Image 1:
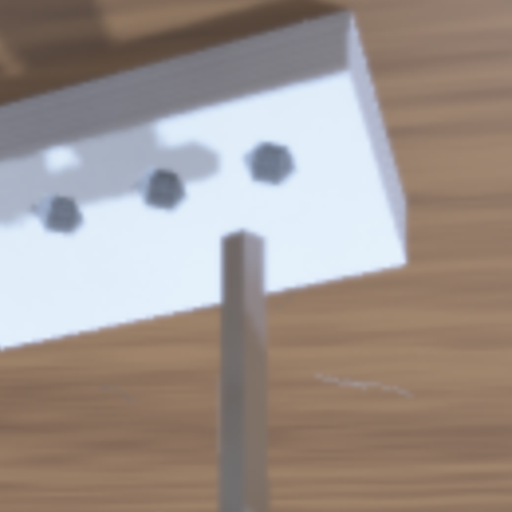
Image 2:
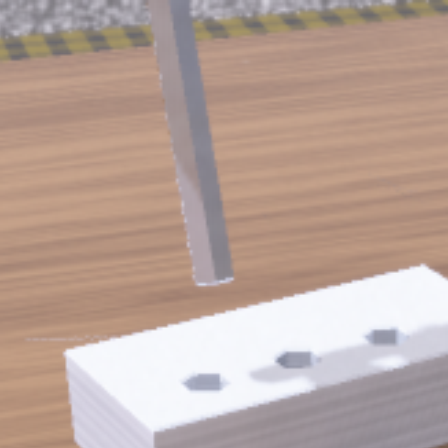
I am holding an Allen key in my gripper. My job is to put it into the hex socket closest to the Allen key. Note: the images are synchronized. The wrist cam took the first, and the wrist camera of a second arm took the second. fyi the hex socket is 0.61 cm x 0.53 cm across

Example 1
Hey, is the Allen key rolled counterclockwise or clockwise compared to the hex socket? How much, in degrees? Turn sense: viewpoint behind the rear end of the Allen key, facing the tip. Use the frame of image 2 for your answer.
Clockwise, 21°

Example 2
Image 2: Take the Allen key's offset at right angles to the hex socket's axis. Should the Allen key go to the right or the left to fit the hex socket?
It should go to the left.

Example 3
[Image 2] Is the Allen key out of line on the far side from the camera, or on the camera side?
On the far side from the camera, 2 mm.

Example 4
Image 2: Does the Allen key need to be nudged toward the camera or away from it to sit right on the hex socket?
Toward it

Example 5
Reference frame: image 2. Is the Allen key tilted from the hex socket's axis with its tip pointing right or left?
Right

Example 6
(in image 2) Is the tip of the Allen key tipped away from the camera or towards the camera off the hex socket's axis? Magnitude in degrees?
Towards, 13°

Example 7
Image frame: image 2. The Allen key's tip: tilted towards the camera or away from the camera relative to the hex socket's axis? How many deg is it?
Towards, 13°

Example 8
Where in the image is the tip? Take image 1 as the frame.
(242, 242)

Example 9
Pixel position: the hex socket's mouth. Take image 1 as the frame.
(268, 165)

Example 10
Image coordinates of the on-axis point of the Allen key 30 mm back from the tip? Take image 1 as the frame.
(243, 497)

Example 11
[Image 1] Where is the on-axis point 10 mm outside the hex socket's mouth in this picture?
(262, 220)

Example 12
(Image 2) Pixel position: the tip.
(214, 281)

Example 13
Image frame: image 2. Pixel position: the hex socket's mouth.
(206, 381)

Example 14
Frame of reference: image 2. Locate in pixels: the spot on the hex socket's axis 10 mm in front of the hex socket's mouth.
(201, 303)

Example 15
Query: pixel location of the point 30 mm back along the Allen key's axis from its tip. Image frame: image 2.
(169, 10)

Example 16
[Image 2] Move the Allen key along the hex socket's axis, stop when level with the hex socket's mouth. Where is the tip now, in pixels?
(220, 374)

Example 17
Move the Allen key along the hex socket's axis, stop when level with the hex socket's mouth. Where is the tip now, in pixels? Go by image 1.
(251, 174)
